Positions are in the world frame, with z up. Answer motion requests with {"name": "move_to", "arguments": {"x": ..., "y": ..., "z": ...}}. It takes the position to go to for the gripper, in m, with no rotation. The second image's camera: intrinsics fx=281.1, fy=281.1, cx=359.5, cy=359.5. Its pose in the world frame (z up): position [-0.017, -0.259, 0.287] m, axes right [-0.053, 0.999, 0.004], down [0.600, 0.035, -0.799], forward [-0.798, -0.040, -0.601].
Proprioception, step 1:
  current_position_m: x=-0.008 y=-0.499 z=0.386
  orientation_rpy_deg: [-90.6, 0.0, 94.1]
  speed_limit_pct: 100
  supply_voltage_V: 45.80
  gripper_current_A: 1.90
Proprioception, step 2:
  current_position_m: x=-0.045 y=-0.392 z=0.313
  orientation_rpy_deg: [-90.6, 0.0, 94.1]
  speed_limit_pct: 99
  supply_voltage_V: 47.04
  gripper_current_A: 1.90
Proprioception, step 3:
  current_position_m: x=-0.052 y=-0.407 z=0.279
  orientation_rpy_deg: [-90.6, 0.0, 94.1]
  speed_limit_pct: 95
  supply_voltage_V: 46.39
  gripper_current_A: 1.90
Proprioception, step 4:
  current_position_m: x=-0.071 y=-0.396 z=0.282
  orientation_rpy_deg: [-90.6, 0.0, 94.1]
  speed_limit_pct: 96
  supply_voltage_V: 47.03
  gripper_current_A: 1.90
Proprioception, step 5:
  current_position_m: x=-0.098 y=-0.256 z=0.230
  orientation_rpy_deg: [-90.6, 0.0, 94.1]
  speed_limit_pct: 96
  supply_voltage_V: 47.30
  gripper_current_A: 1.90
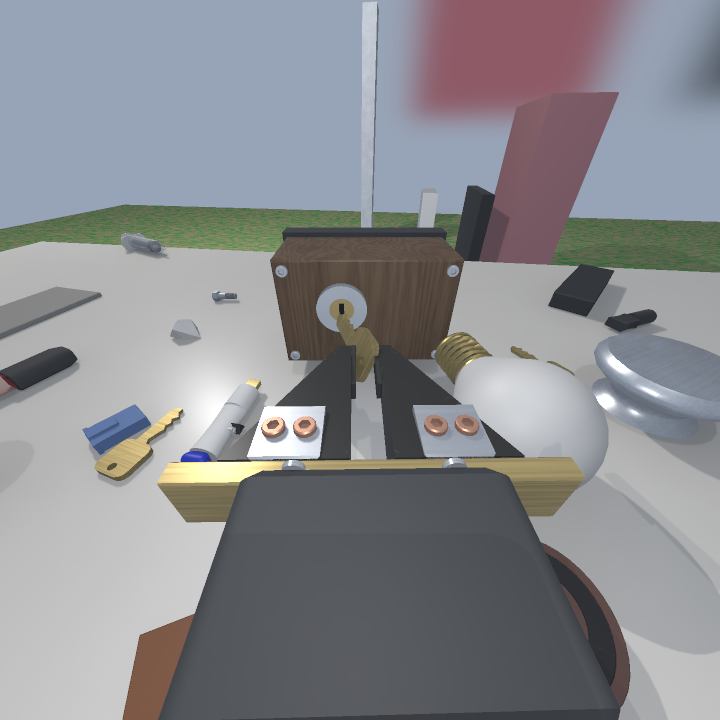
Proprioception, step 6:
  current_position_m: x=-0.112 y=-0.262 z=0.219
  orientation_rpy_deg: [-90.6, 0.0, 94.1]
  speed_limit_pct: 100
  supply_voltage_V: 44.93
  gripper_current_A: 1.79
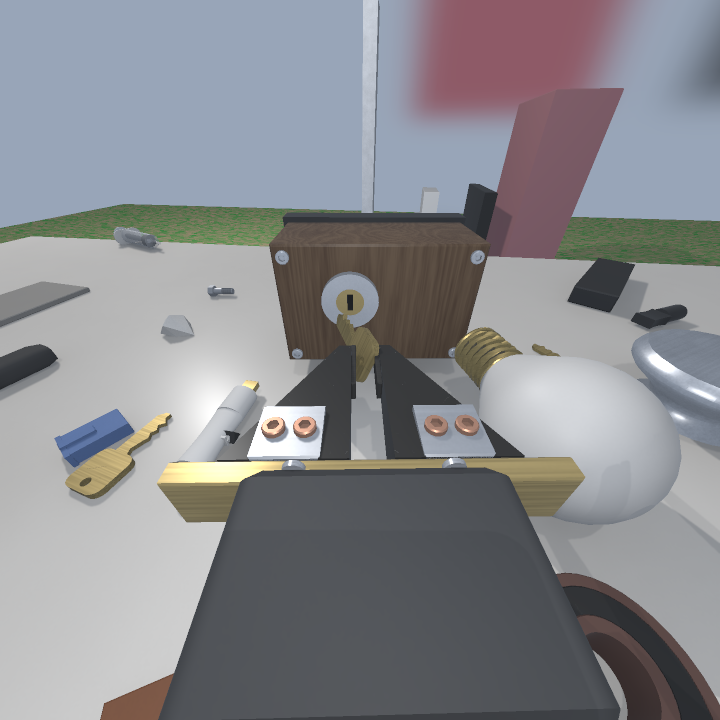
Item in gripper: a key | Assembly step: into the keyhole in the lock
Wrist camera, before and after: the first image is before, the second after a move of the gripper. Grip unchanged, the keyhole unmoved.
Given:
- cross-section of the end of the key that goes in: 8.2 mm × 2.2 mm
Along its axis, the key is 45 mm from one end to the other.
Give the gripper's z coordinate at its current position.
0.219

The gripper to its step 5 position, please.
{"name": "move_to", "arguments": {"x": -0.098, "y": -0.256, "z": 0.230}}

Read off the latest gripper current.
1.79 A

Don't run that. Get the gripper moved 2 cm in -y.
{"name": "move_to", "arguments": {"x": -0.112, "y": -0.282, "z": 0.219}}
